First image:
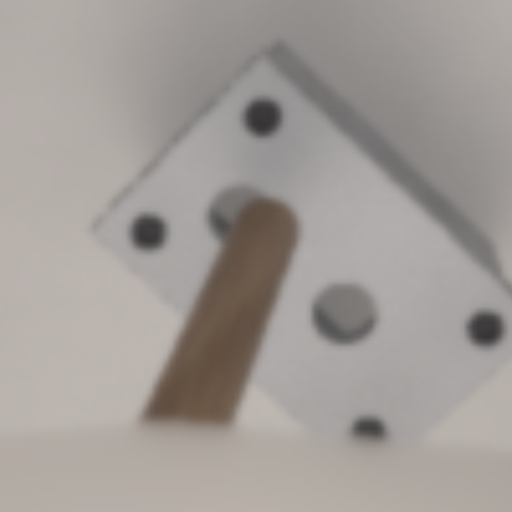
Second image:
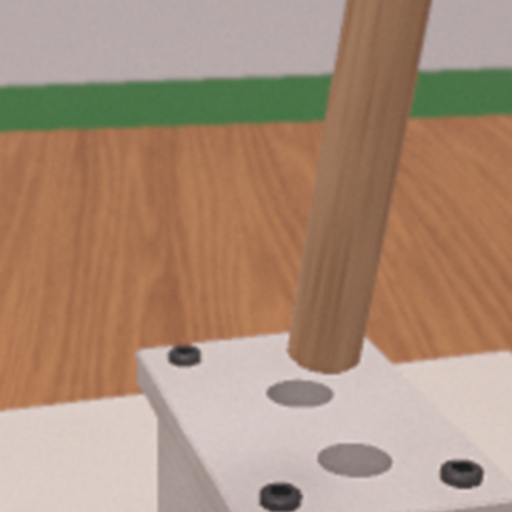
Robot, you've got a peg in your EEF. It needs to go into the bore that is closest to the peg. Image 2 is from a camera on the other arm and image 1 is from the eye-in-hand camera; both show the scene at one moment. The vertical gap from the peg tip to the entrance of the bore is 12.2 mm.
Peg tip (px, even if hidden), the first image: [267, 227]
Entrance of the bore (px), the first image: [241, 217]
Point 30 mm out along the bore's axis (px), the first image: [227, 288]
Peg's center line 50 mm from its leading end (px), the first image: [196, 398]
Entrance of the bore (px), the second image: [354, 459]
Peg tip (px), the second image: [321, 362]
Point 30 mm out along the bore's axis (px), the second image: [373, 205]
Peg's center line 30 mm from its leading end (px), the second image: [372, 87]
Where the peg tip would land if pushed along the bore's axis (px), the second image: [316, 459]
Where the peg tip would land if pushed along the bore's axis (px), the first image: [270, 201]
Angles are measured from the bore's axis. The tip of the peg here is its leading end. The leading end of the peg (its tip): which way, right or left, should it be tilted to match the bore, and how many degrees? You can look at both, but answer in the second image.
Right, 6.4°
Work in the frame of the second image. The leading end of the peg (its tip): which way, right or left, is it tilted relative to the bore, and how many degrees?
Left, 6.4°
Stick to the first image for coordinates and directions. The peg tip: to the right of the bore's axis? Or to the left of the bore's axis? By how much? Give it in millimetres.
Right, 3 mm
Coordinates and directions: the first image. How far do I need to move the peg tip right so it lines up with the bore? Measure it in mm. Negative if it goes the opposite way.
-3
